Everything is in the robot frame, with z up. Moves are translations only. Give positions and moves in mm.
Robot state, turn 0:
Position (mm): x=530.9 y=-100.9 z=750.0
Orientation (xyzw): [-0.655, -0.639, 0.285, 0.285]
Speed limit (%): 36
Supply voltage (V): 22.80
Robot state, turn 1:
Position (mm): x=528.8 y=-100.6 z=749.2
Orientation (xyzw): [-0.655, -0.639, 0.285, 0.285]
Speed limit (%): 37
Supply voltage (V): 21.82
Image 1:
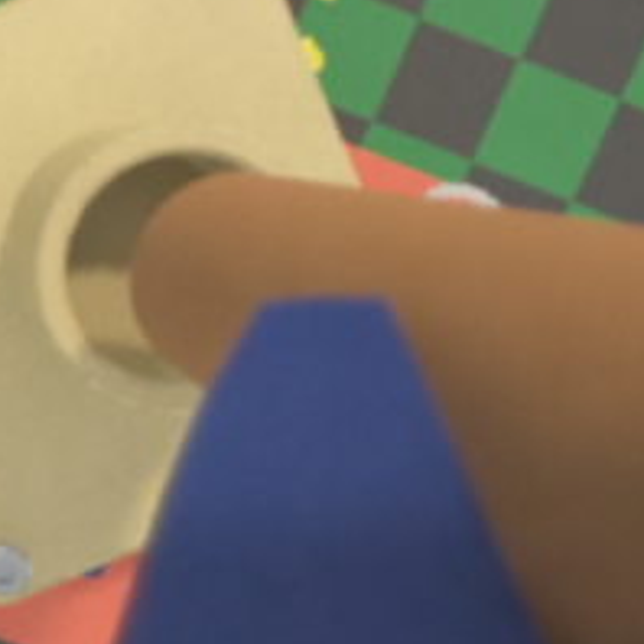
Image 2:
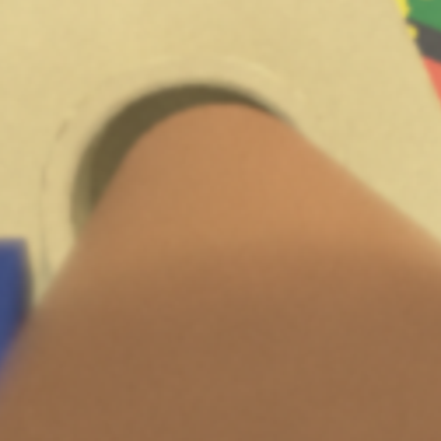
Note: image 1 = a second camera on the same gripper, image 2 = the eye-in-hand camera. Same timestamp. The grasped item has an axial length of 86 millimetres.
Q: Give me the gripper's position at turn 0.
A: x=530.9 y=-100.9 z=750.0
